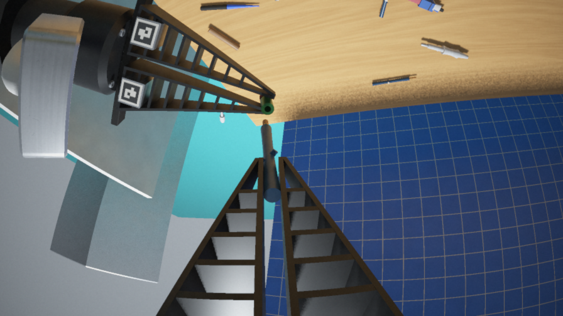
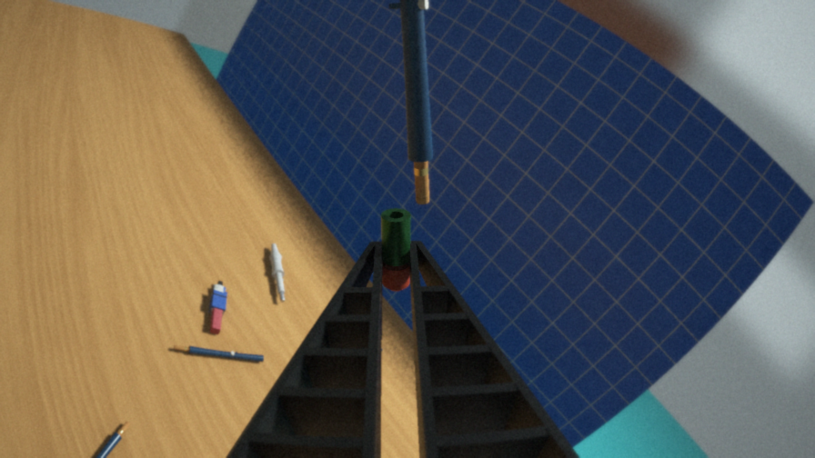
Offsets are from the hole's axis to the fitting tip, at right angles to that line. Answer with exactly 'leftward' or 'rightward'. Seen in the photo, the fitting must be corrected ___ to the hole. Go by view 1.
rightward
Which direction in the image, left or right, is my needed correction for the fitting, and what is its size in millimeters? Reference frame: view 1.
Right, 3 mm
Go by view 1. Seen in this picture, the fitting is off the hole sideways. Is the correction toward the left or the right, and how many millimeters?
Toward the right, 3 mm
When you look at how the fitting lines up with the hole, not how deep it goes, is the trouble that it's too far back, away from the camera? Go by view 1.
Yes
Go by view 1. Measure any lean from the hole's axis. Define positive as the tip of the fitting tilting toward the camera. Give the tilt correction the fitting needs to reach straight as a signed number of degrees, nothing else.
6.0
